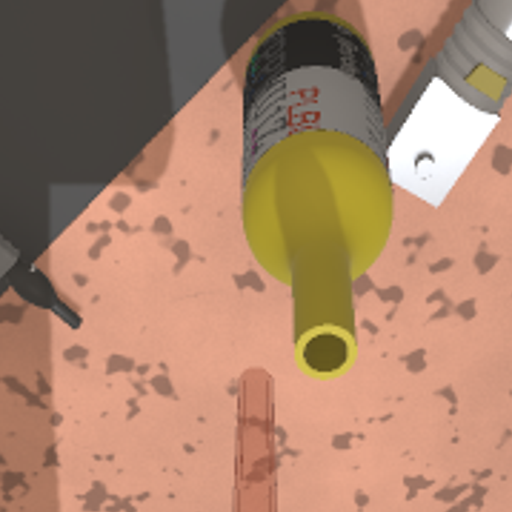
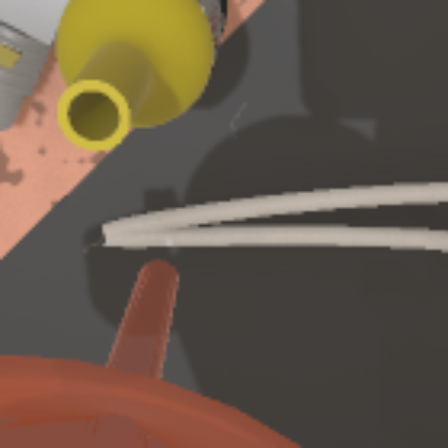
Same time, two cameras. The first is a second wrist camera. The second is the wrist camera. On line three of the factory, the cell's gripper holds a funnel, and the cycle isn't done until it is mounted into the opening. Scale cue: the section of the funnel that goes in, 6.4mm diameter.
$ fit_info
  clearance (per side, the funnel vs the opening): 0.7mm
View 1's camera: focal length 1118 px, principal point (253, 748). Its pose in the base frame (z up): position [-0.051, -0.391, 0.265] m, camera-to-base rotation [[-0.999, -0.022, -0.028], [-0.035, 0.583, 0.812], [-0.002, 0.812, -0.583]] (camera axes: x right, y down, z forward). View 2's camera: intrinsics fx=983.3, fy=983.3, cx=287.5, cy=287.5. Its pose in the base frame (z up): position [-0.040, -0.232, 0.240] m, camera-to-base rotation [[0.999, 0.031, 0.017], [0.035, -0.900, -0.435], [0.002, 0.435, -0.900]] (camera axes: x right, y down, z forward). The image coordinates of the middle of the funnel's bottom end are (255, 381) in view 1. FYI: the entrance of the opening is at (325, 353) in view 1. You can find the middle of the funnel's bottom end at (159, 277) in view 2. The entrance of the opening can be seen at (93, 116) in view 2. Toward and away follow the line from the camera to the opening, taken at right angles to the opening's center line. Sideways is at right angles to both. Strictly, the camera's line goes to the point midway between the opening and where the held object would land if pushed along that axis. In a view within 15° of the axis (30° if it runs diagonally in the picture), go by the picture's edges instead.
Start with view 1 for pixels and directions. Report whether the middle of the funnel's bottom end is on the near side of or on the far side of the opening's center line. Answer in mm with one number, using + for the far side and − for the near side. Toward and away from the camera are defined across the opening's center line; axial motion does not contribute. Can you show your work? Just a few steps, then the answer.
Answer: View 1: tip at (255, 381), opening at (325, 353)
View 2: tip at (159, 277), opening at (93, 116)
Let g be the gap along the axis, d the offset away from view 1's camera, and s the offset to the right in view 1
s ≈ -11.4 mm
In view 1 it looks 3.2 mm out along the axis: 0.57 g + 0.82 d + 0.04 s = 3.2
In view 2 it looks 13.1 mm out along the axis: 0.33 g - 0.74 d + 0.58 s = 13.1
Solving: g = 27.3 mm, d = -14.5 mm
Answer: -14.5
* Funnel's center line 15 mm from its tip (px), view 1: (255, 448)
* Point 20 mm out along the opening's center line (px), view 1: (330, 427)
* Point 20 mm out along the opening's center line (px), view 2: (67, 158)
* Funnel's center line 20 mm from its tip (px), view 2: (138, 352)
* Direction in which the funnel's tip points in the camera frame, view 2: [0.00, -0.43, 0.90]
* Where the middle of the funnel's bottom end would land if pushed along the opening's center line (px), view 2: (179, 203)
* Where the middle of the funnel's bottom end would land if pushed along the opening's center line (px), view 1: (256, 278)
